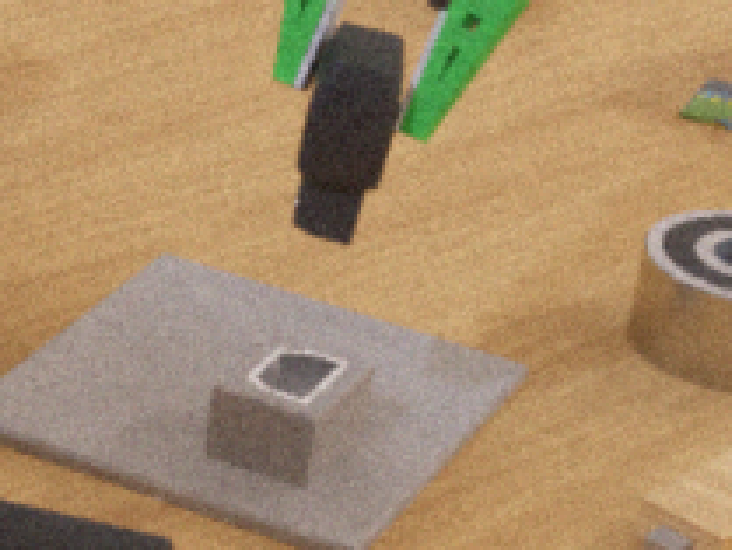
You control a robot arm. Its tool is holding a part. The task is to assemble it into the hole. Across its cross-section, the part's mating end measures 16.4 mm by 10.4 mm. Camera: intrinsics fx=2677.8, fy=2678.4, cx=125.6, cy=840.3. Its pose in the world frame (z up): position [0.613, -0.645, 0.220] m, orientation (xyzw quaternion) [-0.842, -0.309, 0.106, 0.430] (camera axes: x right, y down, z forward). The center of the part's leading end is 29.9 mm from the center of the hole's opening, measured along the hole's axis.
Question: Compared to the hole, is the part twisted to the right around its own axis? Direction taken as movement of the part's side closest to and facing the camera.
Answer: Yes

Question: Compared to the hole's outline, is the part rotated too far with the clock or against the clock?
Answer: against

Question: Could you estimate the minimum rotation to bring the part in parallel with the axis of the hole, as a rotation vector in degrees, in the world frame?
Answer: [1, -7, 0]

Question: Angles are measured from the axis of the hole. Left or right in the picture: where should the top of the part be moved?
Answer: Left

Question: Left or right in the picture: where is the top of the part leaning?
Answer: Right

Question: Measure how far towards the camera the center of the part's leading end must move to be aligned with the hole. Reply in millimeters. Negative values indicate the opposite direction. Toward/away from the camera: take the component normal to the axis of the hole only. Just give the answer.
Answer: -1

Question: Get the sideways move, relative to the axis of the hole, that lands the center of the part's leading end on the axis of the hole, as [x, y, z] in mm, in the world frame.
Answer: [-1.3, 0.1, 0.0]

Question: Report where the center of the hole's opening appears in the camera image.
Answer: [295, 373]

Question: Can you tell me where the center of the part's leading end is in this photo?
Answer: [323, 217]

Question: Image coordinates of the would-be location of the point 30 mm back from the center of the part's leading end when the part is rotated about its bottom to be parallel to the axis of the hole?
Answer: [348, 44]

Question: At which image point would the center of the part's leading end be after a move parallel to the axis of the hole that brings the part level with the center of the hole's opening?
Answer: [300, 375]

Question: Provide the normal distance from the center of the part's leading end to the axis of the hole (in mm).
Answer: 1 mm
